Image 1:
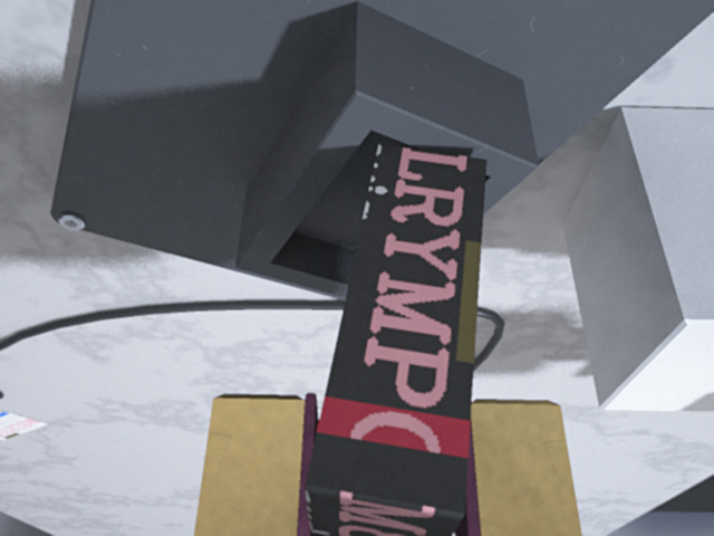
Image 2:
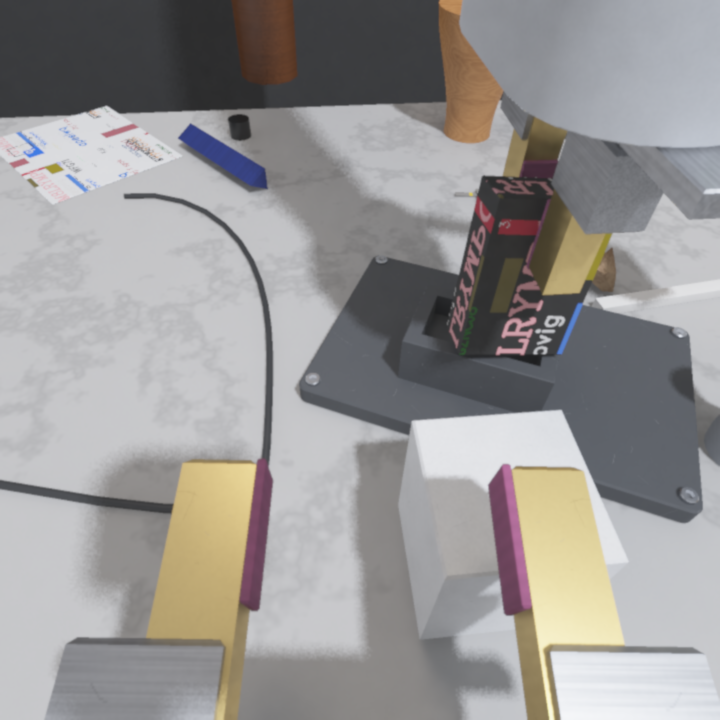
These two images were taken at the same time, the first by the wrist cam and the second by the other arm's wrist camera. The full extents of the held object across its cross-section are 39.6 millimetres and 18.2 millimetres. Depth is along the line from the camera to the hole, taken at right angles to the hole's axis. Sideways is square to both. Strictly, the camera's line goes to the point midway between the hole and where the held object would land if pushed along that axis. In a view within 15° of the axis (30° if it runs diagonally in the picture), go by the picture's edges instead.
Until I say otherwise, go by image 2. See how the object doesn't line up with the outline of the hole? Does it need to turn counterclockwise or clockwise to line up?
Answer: clockwise
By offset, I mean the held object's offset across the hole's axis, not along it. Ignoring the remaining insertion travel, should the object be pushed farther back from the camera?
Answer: Yes.
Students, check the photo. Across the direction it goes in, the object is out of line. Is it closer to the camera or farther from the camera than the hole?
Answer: Closer
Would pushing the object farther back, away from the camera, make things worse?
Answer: No
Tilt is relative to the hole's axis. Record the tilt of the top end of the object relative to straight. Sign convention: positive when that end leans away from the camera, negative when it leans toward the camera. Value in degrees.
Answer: 10°
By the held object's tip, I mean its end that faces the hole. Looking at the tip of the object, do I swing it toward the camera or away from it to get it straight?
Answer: Away
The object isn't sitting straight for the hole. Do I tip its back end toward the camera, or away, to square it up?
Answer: Toward
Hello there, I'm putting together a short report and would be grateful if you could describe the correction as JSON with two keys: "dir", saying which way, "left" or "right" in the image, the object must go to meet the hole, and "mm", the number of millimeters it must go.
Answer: {"dir": "left", "mm": 7}
